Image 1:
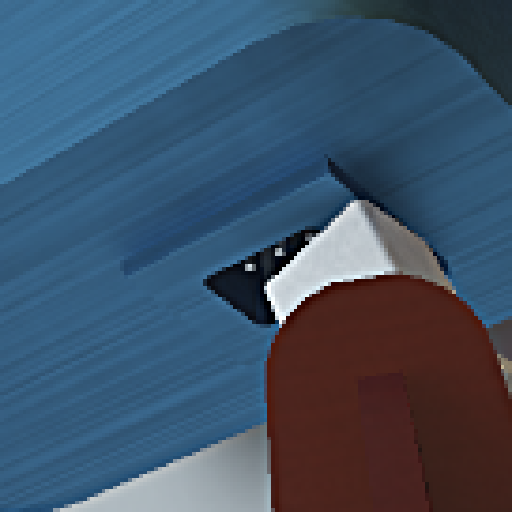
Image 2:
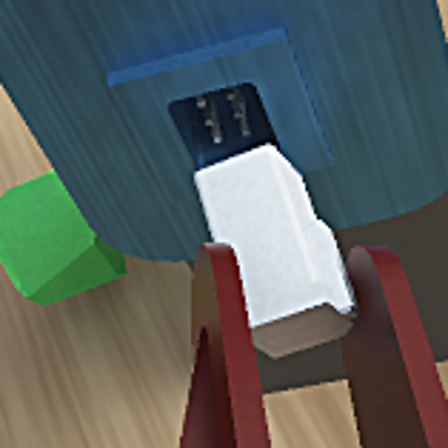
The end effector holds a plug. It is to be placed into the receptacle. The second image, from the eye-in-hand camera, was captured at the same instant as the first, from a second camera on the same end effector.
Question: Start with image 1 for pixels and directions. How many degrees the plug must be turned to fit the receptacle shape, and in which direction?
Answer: 7° clockwise

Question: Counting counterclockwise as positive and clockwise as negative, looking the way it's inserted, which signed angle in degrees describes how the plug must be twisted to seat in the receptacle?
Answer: -7°

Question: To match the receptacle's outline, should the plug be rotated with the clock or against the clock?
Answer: with

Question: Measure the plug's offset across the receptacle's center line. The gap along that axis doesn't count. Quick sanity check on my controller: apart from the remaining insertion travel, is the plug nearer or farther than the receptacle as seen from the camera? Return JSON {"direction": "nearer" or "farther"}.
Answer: {"direction": "nearer"}

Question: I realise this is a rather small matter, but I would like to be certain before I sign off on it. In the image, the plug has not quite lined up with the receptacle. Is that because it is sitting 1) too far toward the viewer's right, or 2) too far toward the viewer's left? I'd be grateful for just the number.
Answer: 1

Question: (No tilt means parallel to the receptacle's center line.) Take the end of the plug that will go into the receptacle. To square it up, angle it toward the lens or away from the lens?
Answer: Toward the lens

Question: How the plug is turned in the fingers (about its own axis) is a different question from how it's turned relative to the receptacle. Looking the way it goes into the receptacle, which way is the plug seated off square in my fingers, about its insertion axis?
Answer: Counterclockwise

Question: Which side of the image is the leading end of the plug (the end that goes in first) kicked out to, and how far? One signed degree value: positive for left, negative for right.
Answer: 11°
